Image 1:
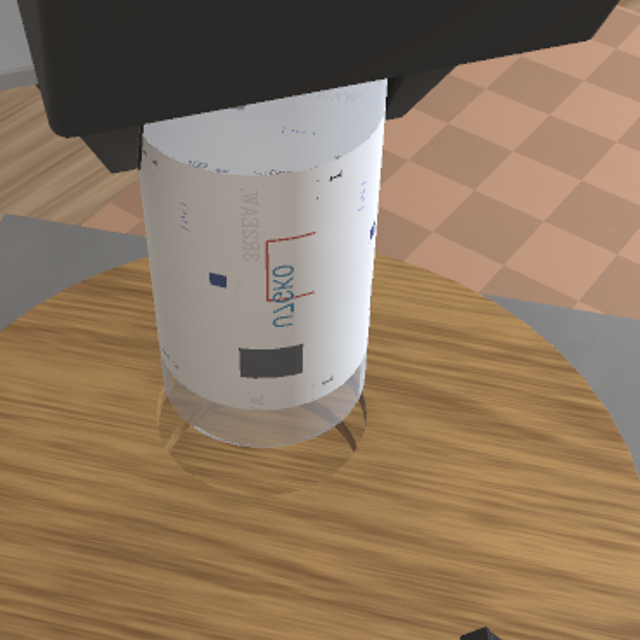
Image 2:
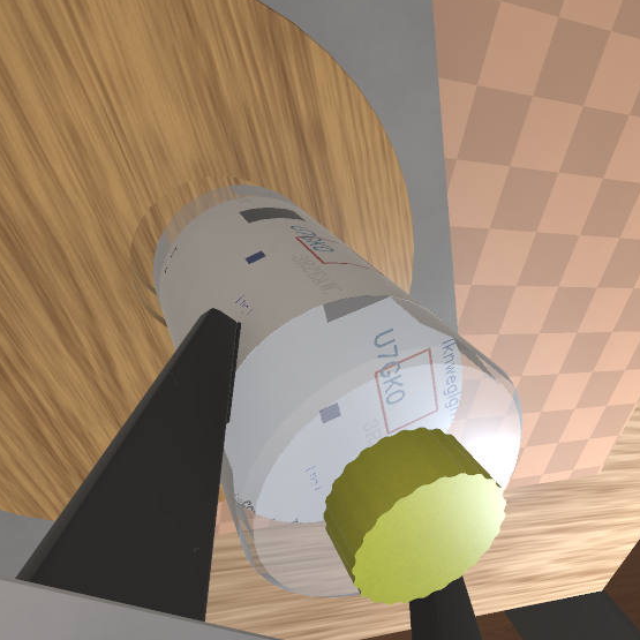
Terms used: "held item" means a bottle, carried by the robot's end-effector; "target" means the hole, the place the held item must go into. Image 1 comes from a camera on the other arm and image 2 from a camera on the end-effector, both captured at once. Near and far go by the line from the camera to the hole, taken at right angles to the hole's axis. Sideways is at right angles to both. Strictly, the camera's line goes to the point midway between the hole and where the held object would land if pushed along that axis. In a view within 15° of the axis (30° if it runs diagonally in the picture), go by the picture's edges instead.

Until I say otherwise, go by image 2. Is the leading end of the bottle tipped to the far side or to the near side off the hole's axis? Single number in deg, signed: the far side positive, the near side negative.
1

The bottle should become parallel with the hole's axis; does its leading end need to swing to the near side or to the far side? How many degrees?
1° to the near side

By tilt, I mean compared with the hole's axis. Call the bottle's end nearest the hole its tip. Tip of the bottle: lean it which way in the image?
Right

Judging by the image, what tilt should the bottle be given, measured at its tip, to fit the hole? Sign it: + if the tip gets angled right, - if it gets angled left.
2°

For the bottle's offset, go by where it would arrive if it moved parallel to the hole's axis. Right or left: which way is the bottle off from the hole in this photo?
It's off to the right.

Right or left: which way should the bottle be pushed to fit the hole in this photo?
It should be pushed to the left.
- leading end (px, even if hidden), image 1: (264, 375)
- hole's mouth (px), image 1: (261, 410)
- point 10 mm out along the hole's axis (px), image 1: (261, 387)
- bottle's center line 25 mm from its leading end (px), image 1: (262, 311)
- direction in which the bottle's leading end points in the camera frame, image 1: [0.02, 0.66, 0.75]
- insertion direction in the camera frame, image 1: [0.00, 0.62, 0.78]
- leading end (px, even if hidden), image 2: (239, 269)
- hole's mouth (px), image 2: (220, 264)
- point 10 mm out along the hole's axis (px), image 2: (226, 275)
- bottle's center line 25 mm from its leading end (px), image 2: (260, 298)
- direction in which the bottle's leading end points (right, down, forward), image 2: [-0.38, -0.49, 0.78]
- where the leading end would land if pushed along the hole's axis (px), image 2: (233, 258)
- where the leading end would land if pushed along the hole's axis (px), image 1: (264, 397)
